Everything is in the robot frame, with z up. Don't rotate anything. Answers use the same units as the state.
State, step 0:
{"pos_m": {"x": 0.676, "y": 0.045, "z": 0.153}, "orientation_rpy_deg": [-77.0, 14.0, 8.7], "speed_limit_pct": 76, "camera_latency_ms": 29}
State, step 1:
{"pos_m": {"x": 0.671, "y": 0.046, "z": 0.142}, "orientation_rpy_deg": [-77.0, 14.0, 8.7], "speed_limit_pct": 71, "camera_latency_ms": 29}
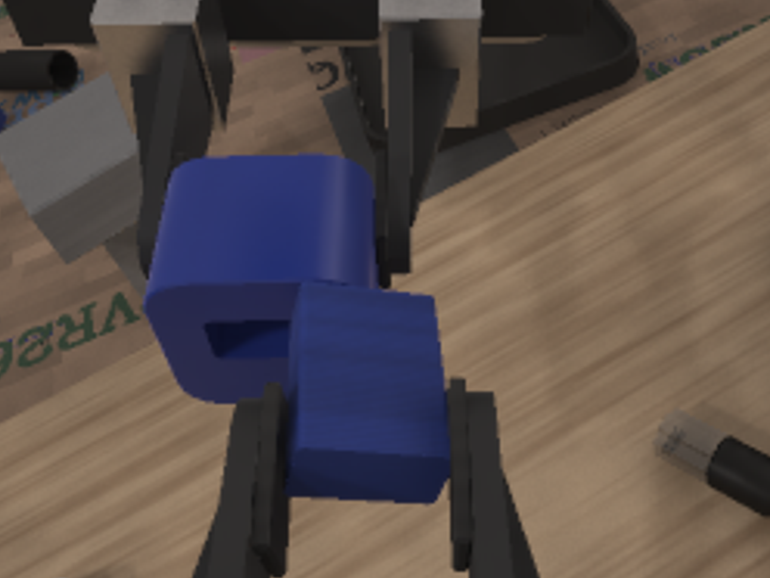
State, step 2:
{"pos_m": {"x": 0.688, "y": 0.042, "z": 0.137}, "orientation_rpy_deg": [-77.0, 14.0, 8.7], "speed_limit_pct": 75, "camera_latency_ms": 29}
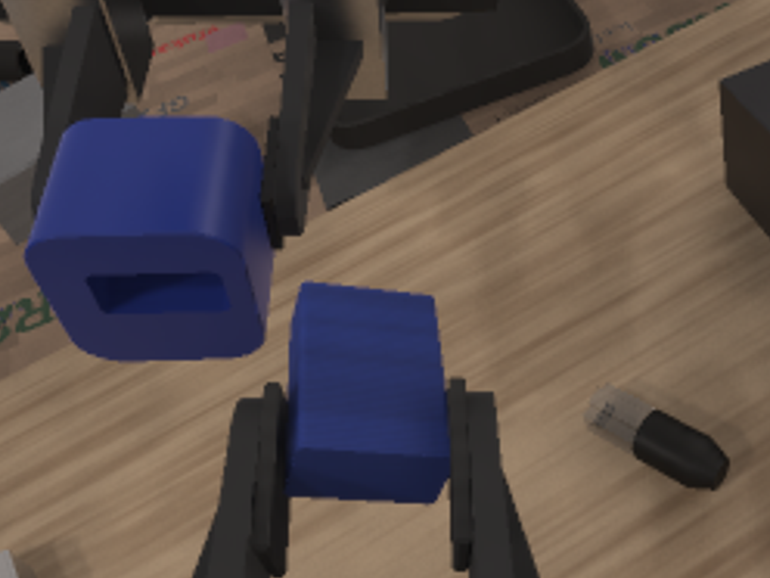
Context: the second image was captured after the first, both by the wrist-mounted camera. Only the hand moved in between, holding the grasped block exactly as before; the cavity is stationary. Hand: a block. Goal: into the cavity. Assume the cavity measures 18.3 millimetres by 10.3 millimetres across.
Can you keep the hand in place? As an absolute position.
{"x": 0.688, "y": 0.042, "z": 0.137}
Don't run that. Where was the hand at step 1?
{"x": 0.671, "y": 0.046, "z": 0.142}
